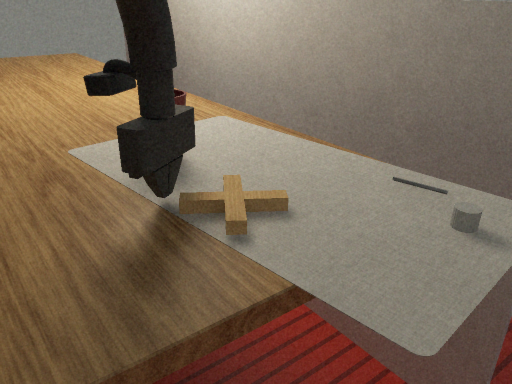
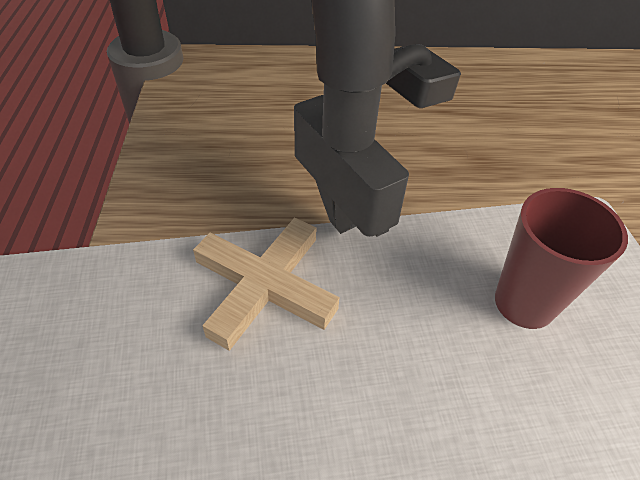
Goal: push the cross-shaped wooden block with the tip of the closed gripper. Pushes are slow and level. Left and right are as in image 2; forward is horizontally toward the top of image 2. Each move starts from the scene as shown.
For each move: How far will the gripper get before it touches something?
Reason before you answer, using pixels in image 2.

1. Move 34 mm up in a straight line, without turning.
Path of the gripper's tip: (340, 225) to (342, 199)
Height above the table: 9 mm to 43 mm
Nothing is in the way.
Answer: All the way

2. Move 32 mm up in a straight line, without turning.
Path of the gripper's tip: (340, 225) to (342, 201)
Height above the table: 9 mm to 41 mm
Nothing is in the way.
Answer: All the way

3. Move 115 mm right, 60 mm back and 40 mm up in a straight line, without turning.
Path of the gripper's tip: (340, 225) to (491, 251)
Height above the table: 9 mm to 49 mm
After 91 mm, the body of the gripper hits the cup at (525, 226).
Answer: About 91 mm
